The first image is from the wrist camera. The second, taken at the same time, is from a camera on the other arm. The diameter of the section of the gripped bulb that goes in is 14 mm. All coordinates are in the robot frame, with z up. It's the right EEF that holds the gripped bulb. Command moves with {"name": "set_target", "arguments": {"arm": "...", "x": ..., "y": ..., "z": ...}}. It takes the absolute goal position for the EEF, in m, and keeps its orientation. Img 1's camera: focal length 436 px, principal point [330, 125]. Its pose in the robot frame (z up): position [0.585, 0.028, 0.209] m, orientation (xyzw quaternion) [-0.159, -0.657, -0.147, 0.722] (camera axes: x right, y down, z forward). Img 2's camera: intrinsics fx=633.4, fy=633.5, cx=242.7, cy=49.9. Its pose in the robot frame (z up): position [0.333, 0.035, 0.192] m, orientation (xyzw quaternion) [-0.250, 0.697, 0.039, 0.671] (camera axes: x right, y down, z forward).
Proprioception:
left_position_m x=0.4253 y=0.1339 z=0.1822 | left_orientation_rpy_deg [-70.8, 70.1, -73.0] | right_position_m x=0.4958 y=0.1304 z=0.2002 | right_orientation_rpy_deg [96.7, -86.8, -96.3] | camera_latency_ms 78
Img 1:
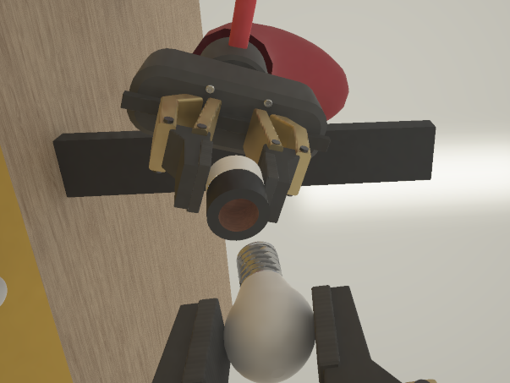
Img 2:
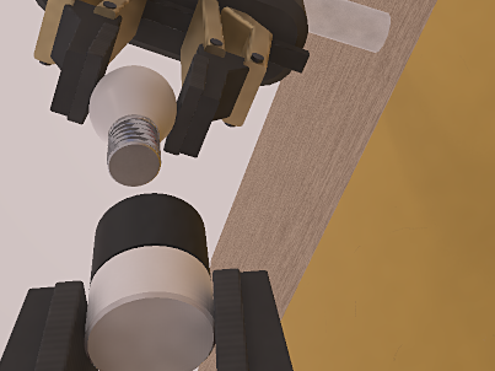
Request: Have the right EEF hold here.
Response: {"name": "set_target", "arguments": {"arm": "right", "x": 0.4958, "y": 0.1304, "z": 0.2002}}
